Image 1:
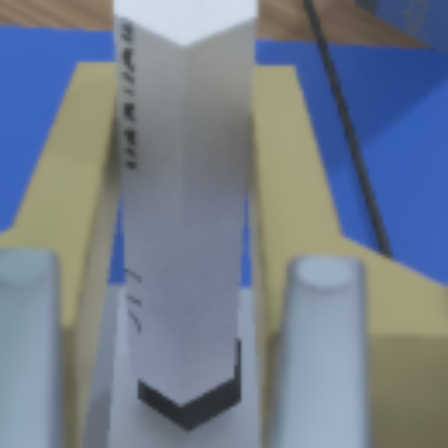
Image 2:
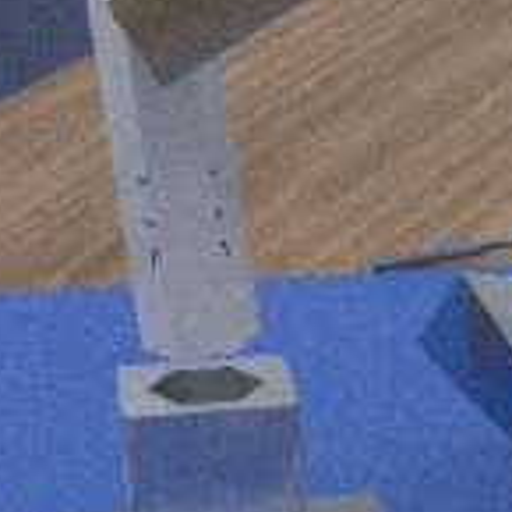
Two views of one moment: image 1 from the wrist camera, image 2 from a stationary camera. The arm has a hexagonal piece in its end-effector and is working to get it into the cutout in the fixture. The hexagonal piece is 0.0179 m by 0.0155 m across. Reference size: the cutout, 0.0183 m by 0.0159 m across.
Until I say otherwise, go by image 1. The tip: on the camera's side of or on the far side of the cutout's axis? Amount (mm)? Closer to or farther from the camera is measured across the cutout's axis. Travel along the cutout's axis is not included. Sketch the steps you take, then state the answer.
Image 1: tip at (182, 345), cutout at (190, 368)
Image 2: tip at (201, 340), cutout at (206, 385)
Let g be the gap along the axis, d the offset away from image 1's camera, and s the offset to the right in image 1
s ≈ -1.0 mm
In image 1 it looks 3.1 mm out along the axis: 0.39 g + 0.92 d + 0.01 s = 3.1
In image 2 it looks 6.7 mm out along the axis: 0.94 g - 0.03 d + 0.33 s = 6.7
Solving: g = 7.5 mm, d = 0.2 mm
Final answer: 0.2 mm to the far side

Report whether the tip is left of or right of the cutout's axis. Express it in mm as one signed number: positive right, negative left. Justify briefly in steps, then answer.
Tip at (182, 345), cutout at (190, 368)
Gap along the axis ≈ 7.5 mm
Pushed straight in, it lands at (183, 367)
Its miss has a component of 6.8 px left
Scale that way ≈ 6.46 px/mm
Offset = 6.8 / 6.46 = 1.1 mm
Final answer: -1.1

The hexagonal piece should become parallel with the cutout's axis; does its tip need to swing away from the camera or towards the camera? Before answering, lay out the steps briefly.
If it were straight, the hexagonal piece would be seen about 24° from end-on
It's seen about 28° from end-on
Its top leans 28 - 24 = 4° away from the camera, so its tip points towards the camera
Final answer: away

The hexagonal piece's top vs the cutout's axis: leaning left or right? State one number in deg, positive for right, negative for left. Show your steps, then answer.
Tip at (182, 345)
50 mm back along its center line: (184, 135)
If it were straight, that would be at (178, 159)
The difference has a component of 6.0 px right
At about 8.11 px/mm, that's 6.0 / 8.11 = 0.7 mm
Its top leans asin(0.7 / 50) = 1° that way, so its tip points left
Final answer: 1

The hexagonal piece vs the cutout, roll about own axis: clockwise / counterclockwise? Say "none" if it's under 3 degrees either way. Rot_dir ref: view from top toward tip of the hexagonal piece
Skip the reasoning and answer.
none
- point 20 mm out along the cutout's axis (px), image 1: (189, 307)
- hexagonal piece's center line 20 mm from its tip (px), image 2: (182, 212)
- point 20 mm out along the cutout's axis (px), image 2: (196, 258)
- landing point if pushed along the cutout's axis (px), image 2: (205, 387)
